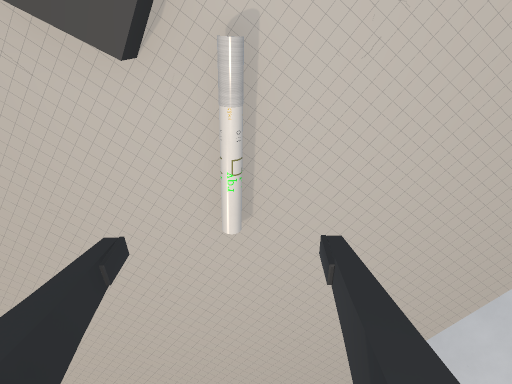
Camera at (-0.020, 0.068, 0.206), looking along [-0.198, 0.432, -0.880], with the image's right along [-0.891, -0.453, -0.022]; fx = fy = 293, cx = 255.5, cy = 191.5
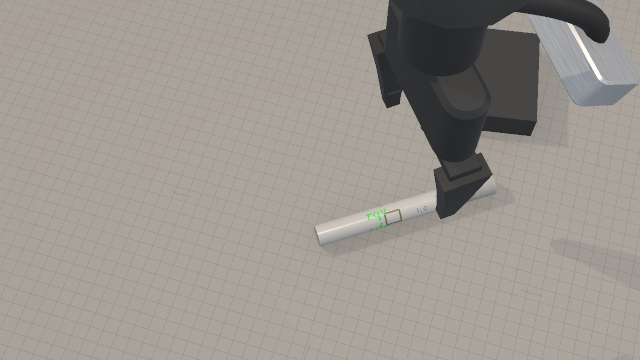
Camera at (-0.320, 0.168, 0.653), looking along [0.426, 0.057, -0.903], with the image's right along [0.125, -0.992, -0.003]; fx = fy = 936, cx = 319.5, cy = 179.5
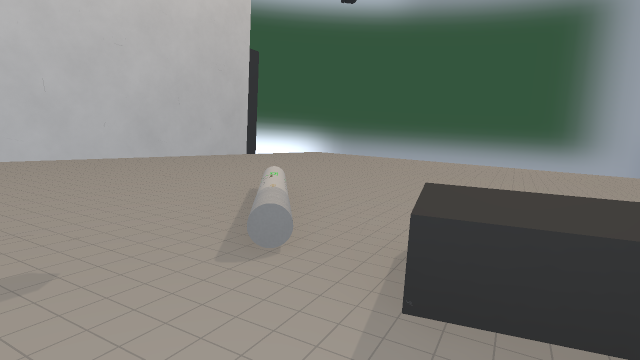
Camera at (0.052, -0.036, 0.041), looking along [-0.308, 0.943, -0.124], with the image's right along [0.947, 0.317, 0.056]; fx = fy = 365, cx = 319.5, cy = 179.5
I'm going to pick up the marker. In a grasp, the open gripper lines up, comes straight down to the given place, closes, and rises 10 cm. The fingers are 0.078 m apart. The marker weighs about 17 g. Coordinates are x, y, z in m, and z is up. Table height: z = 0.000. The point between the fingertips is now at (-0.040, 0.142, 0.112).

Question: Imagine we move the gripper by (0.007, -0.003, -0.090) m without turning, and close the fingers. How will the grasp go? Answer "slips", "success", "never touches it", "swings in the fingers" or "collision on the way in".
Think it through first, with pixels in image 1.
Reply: Open fingertips: (173, 152) and (290, 150)
Their height above the table: 0.022 m
Way in: clear.
Between the pads: nothing. They close 0.006 m short of it.
Answer: never touches it

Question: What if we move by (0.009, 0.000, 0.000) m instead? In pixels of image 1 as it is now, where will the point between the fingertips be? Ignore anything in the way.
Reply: (201, 235)

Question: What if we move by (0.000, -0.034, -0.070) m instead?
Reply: (262, 124)

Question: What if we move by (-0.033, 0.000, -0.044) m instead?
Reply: (286, 217)

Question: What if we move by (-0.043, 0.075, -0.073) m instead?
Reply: (246, 273)

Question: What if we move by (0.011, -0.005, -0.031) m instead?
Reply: (214, 189)

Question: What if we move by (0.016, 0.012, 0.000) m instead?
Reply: (175, 250)

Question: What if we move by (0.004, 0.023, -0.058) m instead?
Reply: (213, 207)
